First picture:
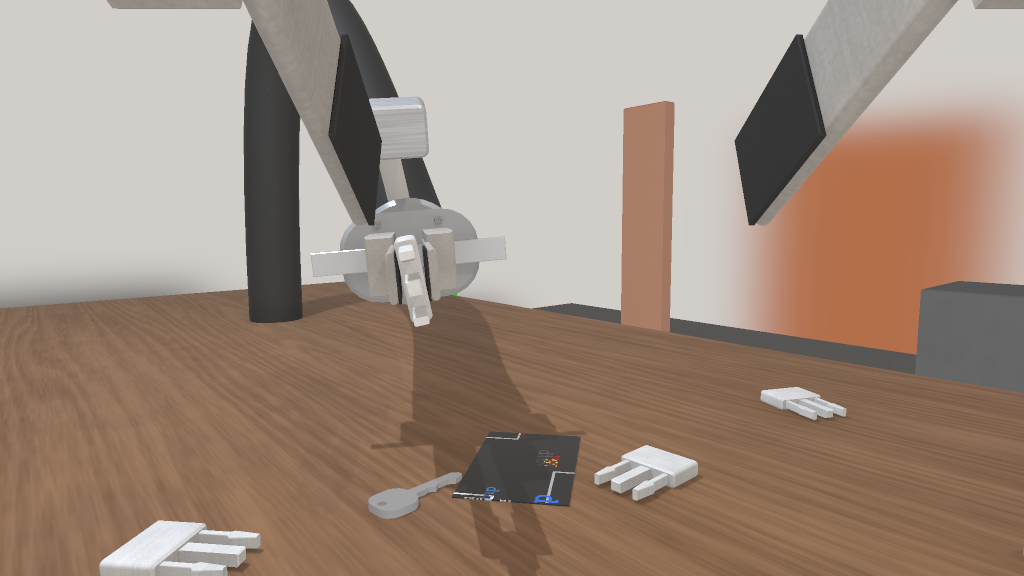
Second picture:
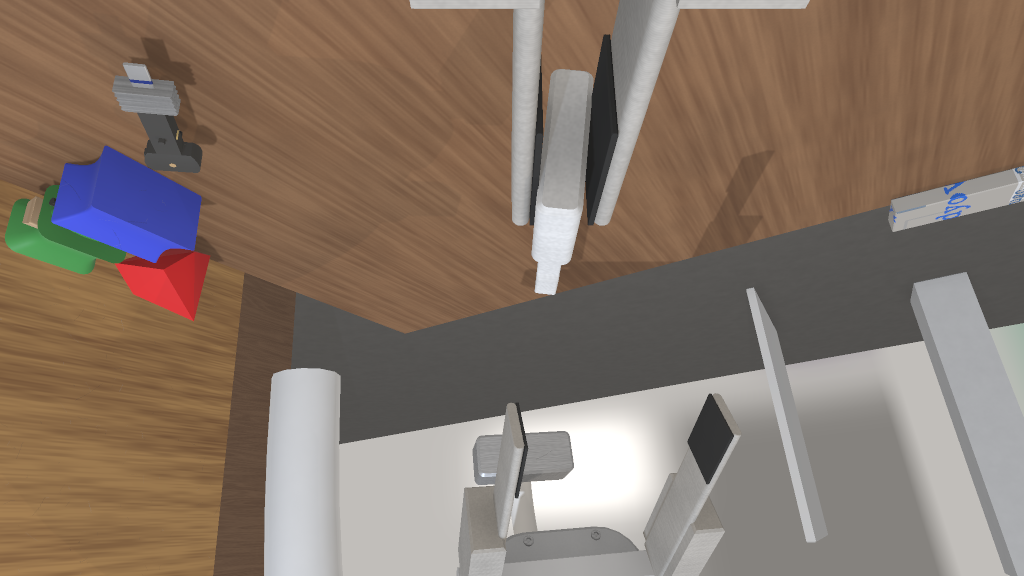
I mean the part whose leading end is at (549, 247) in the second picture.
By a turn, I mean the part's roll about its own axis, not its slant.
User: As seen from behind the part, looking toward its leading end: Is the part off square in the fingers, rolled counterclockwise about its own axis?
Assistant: No
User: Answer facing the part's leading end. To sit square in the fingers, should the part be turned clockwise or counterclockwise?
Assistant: Clockwise
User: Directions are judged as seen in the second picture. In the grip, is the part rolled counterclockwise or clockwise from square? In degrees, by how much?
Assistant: Clockwise, 7°
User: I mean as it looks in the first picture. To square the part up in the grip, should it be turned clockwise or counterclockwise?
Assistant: Clockwise
